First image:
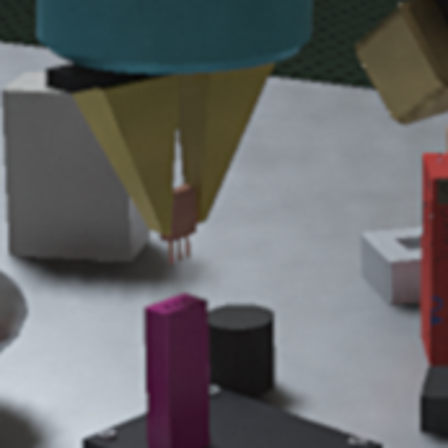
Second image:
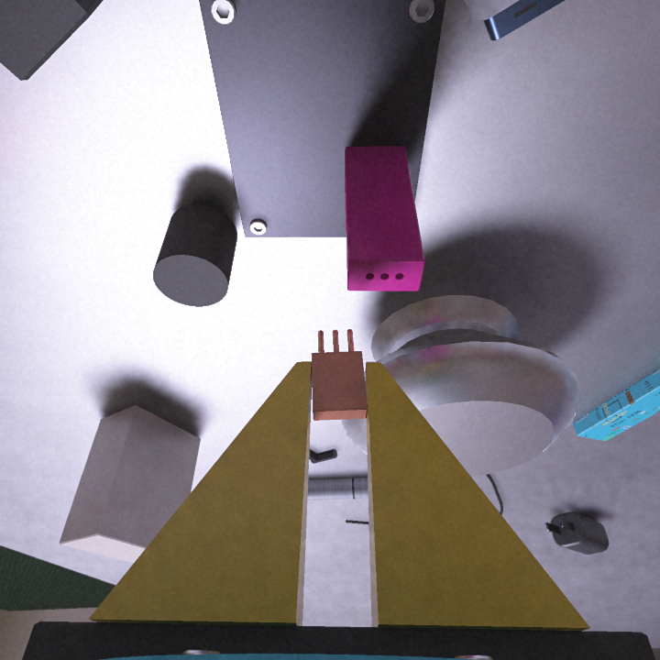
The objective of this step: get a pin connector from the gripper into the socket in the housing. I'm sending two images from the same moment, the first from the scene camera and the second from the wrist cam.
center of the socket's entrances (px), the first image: [175, 303]
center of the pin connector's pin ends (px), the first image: [180, 259]
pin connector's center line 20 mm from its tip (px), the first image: [176, 198]
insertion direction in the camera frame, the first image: [-0.01, 0.97, 0.26]
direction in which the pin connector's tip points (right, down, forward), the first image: [0.01, 0.96, 0.29]
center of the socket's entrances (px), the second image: [384, 276]
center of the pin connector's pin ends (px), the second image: [335, 331]
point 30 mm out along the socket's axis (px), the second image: [395, 385]
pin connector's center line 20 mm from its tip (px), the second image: [339, 404]
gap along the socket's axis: 8.5 mm
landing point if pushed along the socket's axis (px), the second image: [335, 304]
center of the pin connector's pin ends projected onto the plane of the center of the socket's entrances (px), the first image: [180, 286]
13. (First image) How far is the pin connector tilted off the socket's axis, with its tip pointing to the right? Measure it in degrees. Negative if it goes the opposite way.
+2
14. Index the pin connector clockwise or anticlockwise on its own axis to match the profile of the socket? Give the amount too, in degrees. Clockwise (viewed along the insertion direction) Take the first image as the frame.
0 degrees
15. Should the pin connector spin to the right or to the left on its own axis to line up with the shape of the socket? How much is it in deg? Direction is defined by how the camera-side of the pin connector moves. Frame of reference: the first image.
0 degrees
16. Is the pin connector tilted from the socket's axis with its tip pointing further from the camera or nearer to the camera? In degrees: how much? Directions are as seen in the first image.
further, 2 degrees
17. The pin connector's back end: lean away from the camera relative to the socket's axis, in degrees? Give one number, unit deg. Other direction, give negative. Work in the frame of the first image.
-2
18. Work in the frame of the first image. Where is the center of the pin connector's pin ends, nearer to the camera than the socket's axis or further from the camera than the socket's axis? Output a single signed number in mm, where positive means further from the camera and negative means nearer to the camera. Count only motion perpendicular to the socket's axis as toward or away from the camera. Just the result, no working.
+15.3
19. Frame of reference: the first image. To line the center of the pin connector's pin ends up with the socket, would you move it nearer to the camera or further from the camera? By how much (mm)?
nearer, 15.3 mm
